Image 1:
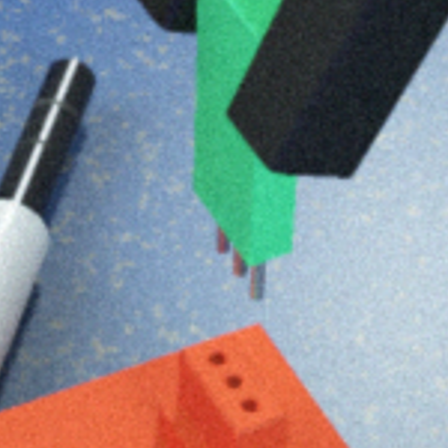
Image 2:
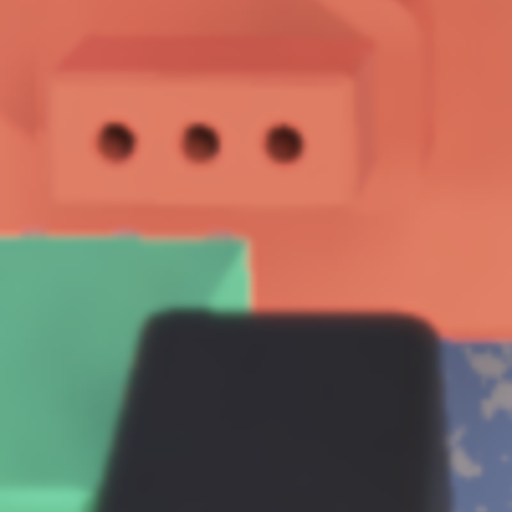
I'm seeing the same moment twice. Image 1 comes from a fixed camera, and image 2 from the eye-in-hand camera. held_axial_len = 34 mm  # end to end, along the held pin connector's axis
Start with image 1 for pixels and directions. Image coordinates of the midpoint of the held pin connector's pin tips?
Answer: (239,272)
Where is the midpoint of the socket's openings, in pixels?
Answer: (233,380)
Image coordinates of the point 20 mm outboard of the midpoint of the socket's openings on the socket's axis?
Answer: (240,233)
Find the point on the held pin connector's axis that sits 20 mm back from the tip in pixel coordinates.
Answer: (246,113)
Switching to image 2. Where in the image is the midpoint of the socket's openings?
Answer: (198,144)
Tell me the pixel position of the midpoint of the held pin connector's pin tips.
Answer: (127,245)
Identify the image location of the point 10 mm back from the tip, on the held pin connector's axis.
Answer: (70,323)
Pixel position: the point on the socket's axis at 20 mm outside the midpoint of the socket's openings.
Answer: (99,281)
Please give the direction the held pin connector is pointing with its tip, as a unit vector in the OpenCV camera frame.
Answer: [0.00, -0.13, 0.99]
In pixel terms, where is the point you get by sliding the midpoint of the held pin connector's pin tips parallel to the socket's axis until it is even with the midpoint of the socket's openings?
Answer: (198,147)
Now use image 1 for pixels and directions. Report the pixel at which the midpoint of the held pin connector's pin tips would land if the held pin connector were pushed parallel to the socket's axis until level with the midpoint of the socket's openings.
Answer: (234,380)
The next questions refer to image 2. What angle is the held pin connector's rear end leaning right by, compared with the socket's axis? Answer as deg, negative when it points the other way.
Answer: 0.1
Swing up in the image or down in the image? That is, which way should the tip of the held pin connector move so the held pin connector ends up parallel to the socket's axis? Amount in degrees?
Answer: 0.2° up
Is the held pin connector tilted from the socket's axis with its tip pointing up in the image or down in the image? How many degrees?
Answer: 0.2° down
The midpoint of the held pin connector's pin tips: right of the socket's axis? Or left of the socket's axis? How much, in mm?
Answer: 0.0 mm
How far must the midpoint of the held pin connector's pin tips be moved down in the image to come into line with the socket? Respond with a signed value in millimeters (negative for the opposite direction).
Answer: -0.1
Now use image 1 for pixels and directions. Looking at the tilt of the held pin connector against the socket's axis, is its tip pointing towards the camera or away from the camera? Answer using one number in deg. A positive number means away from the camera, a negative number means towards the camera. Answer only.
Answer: 0.0
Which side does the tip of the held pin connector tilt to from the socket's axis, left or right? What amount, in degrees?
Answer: 0.2° right
